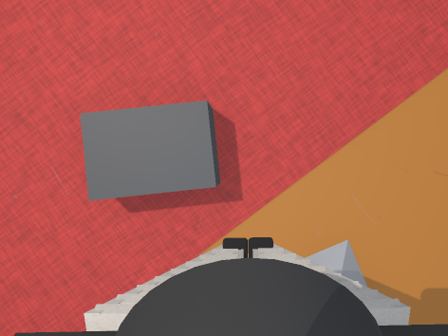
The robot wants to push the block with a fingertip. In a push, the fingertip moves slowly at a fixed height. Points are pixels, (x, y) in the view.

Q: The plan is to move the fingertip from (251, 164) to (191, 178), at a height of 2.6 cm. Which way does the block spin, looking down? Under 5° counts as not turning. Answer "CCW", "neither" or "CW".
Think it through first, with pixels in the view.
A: In the view, it goes mostly left.
The center of mass is at (155, 150).
The push's line passes below the center of mass.
Pushing left, below the center of mass, turns it clockwise.
Answer: CW
